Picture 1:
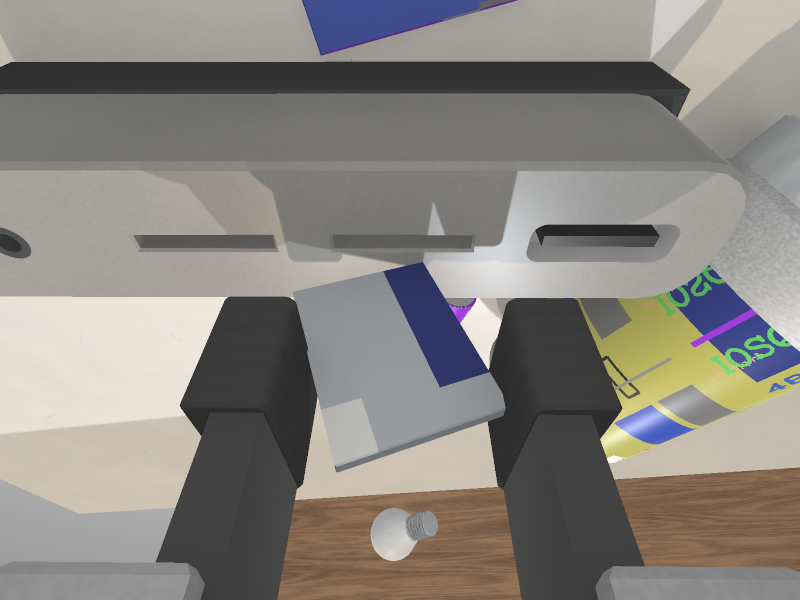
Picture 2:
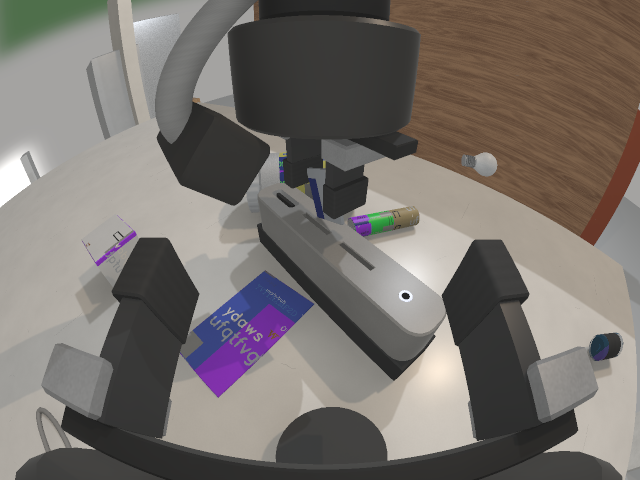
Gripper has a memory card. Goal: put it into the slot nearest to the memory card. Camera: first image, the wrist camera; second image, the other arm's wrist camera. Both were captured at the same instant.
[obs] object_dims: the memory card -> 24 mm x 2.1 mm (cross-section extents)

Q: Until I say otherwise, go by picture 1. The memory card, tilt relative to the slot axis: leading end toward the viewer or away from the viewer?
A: away
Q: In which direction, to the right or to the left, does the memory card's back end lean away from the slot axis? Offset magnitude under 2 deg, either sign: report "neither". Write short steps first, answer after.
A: Leading end at (360, 279)
30 mm back along its center line: (421, 425)
If it were straight, that would be at (342, 437)
The difference has a component of 77.8 px to the right
At about 7.68 px/mm, that's 77.8 / 7.68 = 10.1 mm
Its back end leans asin(10.1 / 30) = 20° that way, so its leading end points to the left
=> right
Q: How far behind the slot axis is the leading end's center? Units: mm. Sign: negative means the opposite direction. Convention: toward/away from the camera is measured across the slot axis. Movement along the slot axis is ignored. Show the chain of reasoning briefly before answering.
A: Picture 1: leading end at (360, 279), slot at (402, 243)
Picture 2: leading end at (330, 220), slot at (316, 222)
Let g be the gap along the axis, d the offset away from picture 1's camera, and s the offset to the right in picture 1
s ≈ -7.2 mm
In picture 1 it looks 6.5 mm out along the axis: 0.61 g + 0.79 d + 0.06 s = 6.5
In picture 2 it looks 8.6 mm across the axis (right is positive): 0.84 d - 0.54 s = 8.6
Solving: g = 4.1 mm, d = 5.6 mm
=> +5.6
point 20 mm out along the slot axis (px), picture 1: (402, 329)
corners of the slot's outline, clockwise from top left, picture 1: (331, 236), (473, 237), (471, 250), (333, 250)
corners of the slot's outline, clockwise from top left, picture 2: (302, 214), (306, 212), (330, 232), (327, 234)
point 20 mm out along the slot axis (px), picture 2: (315, 195)
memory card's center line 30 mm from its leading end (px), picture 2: (319, 172)
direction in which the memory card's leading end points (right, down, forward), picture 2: [0.21, 0.87, 0.44]
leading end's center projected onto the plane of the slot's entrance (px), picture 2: (330, 225)
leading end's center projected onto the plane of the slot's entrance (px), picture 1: (361, 264)
